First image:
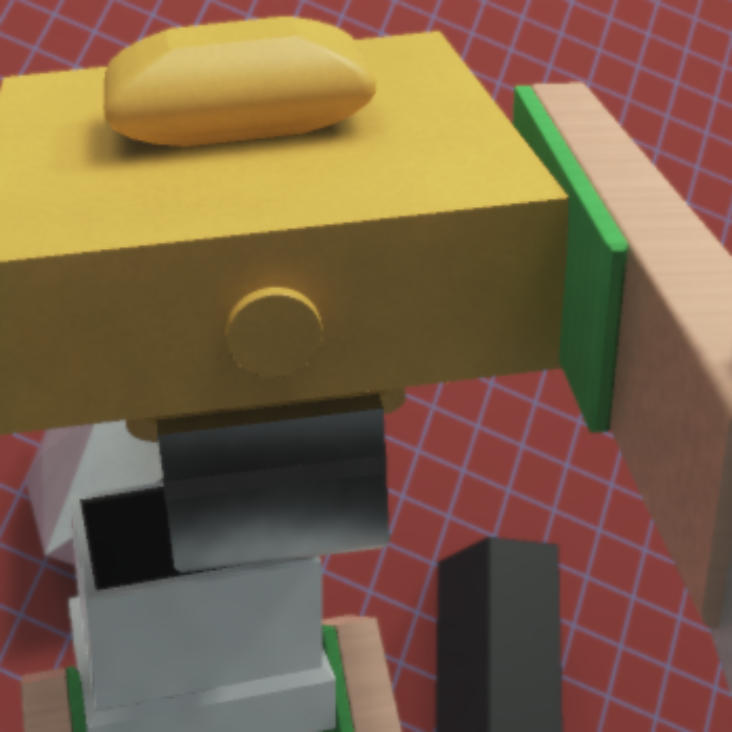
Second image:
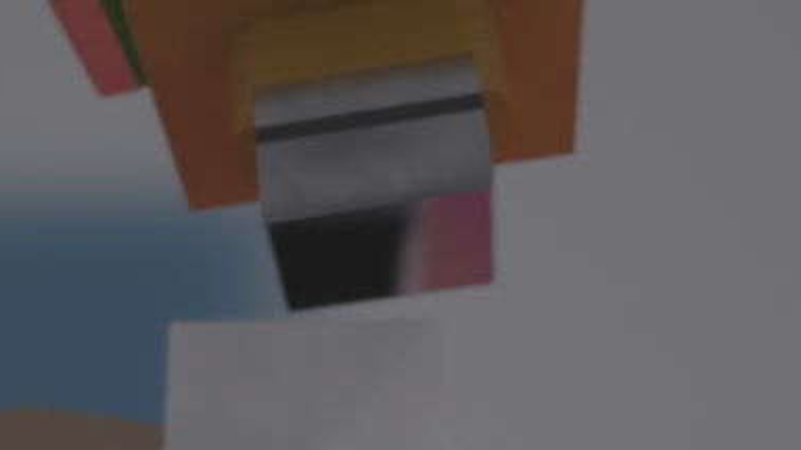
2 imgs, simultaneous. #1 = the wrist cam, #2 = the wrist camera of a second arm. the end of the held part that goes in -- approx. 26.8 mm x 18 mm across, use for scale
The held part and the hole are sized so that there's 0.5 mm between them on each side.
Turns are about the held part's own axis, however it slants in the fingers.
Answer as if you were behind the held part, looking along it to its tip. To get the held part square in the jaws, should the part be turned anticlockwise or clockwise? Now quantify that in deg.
5° clockwise
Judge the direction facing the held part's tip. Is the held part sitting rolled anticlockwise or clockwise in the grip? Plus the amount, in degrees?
5° clockwise
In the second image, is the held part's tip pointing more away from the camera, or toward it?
Toward
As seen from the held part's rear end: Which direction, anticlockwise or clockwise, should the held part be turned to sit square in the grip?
Clockwise
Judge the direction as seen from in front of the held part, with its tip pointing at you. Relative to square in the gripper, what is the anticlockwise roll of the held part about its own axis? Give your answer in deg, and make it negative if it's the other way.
-5
